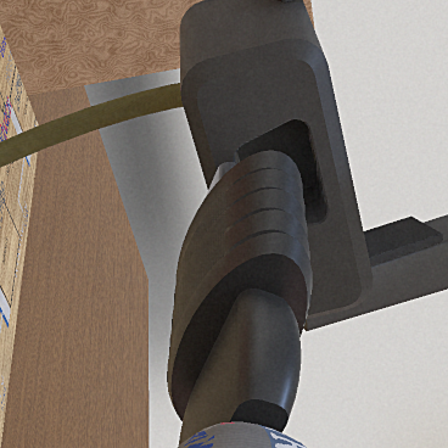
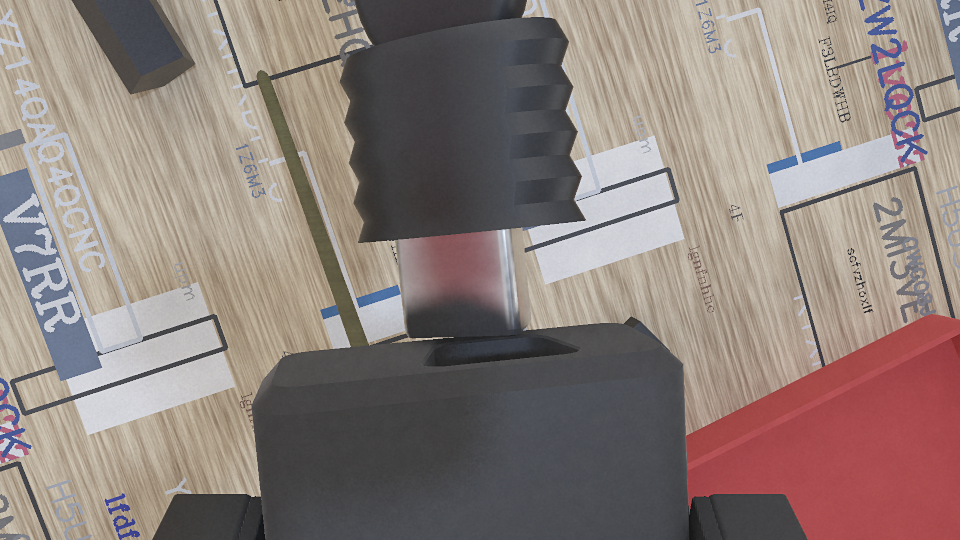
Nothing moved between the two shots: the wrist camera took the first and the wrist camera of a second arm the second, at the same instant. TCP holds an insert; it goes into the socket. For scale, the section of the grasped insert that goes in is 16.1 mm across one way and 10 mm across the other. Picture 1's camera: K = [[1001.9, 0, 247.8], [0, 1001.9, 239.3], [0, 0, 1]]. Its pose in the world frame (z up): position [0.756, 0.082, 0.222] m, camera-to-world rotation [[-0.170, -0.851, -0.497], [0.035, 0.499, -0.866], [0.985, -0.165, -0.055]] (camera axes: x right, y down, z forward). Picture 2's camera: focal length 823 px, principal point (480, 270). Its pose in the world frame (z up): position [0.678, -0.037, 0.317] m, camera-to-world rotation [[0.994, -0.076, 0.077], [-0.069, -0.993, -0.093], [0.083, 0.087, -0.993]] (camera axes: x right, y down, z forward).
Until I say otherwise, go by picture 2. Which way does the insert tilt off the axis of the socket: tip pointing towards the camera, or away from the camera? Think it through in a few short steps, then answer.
If it were straight, the insert would be seen about 79° from end-on
It's seen about 82° from end-on
Its back end leans 82 - 79 = 3° away from the camera, so its tip points towards the camera
Answer: towards

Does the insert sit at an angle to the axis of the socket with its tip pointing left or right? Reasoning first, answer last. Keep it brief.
Tip at (476, 330)
30 mm back along its center line: (451, 94)
If it were straight, that would be at (459, 91)
The difference has a component of 8.8 px left
At about 8.04 px/mm, that's 8.8 / 8.04 = 1.1 mm
Its back end leans asin(1.1 / 30) = 2° that way, so its tip points right
Answer: right

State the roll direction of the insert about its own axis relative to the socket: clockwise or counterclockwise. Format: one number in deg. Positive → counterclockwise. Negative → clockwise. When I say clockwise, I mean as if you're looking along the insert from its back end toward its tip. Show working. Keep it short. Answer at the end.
Across its tip, its midline runs from (425, 332) to (530, 328)
Matched to the socket, that would run from (417, 337) to (533, 323)
So it's rolled about 35° clockwise
Answer: -35

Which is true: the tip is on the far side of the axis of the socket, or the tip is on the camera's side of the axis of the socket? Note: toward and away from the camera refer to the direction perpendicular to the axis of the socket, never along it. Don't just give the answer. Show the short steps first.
Picture 2: tip at (476, 330), socket at (496, 348)
Picture 1: tip at (237, 200), socket at (280, 179)
Let g be the gap along the axis, d the offset away from picture 2's camera, and s the offset to the right in picture 2
s ≈ -2.3 mm
In picture 2 it looks 2.5 mm out along the axis: 0.98 g + 0.22 d = 2.5
In picture 1 it looks -7.1 mm across the axis (right is positive): -0.99 d + 0.11 s = -7.1
Solving: g = 1.0 mm, d = 6.9 mm
Answer: far side
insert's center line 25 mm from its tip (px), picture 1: (237, 294)
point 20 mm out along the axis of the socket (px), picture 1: (294, 244)
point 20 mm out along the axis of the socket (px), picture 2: (485, 180)
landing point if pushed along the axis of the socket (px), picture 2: (476, 338)
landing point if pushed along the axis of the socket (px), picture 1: (237, 197)
